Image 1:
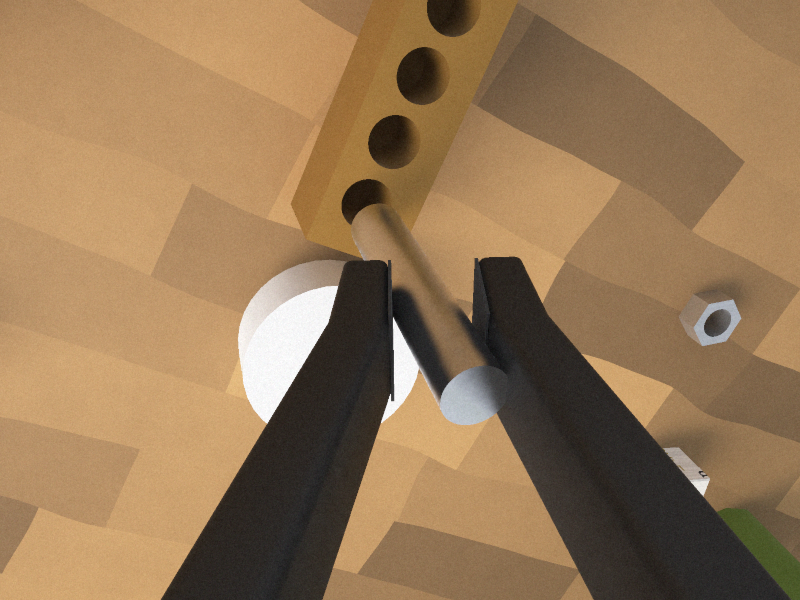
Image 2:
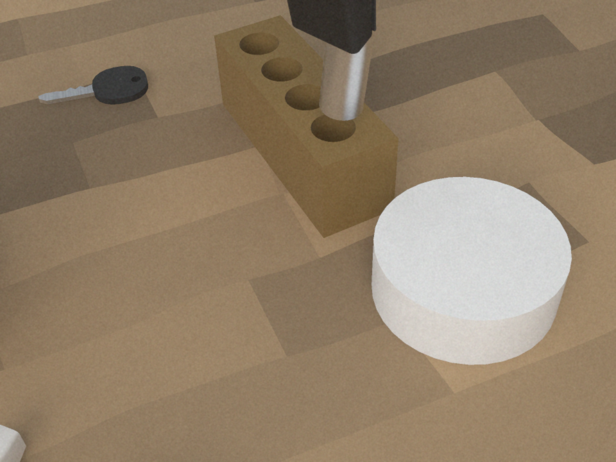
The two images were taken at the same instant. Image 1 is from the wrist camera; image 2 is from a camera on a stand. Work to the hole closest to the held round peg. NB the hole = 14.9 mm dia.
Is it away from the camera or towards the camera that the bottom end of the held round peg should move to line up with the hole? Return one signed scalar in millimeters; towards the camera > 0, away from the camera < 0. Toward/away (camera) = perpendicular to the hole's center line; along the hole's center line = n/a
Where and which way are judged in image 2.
-1.8

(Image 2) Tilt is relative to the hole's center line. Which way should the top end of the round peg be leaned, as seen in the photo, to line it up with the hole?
Left

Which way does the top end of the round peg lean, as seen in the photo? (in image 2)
Right

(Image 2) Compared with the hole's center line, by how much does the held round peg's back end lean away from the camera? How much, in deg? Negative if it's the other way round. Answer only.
-3

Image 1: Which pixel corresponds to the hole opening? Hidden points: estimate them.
x=367, y=204

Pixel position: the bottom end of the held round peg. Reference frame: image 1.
x=376, y=227

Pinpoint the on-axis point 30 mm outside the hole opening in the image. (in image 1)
x=394, y=242

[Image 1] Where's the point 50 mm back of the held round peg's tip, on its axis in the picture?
x=435, y=327

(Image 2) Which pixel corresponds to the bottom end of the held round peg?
x=341, y=105

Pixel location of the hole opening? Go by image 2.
x=333, y=127

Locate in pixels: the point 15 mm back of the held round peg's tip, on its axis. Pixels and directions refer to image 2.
x=345, y=68

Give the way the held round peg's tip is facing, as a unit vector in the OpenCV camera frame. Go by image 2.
[-0.07, 0.65, 0.75]

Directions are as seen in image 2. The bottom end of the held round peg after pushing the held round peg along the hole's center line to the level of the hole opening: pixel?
x=341, y=130

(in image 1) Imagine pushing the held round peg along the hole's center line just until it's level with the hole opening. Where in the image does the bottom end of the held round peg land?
x=367, y=215
